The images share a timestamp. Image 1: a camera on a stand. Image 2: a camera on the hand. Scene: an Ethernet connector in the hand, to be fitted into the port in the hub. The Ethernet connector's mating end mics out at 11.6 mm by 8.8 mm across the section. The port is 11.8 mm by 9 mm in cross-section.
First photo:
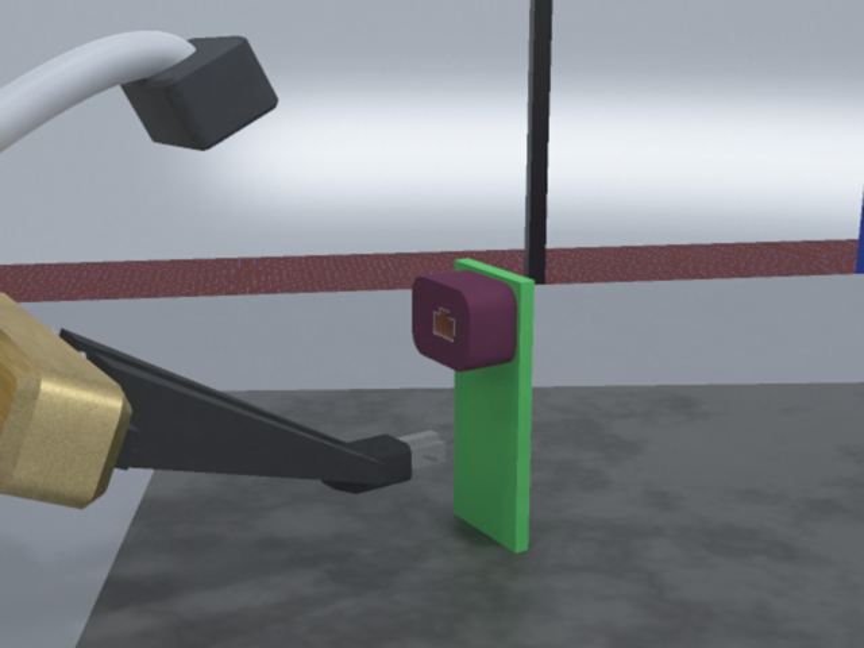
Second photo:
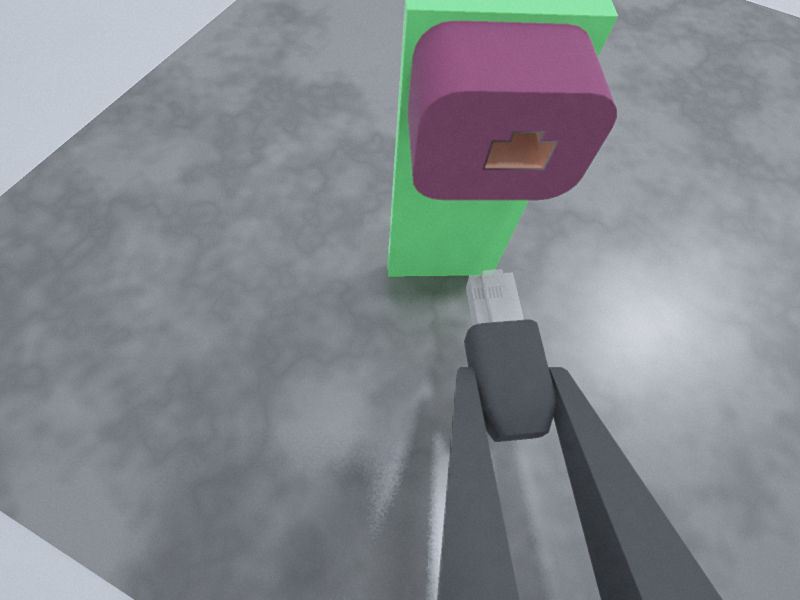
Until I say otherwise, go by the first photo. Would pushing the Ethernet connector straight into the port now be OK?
Not yet. Swing the Ethernet connector's rear end 2° away from the camera, pivoting on its tip. Roll it 3° clockwise, as seen from its rear end. Shift the Ethernet connector 39 mm up in the image and 12 mm towards the camera. Then push it straight in.
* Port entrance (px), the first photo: (443,326)
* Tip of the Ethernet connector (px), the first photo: (435,447)
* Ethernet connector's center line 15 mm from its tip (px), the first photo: (398,456)
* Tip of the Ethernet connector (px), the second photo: (488,279)
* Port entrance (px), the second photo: (519,155)
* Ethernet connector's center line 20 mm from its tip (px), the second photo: (503,349)
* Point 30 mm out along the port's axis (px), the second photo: (549,293)
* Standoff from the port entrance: 5 mm
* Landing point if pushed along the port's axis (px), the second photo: (486,264)
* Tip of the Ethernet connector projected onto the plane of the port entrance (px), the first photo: (448,444)
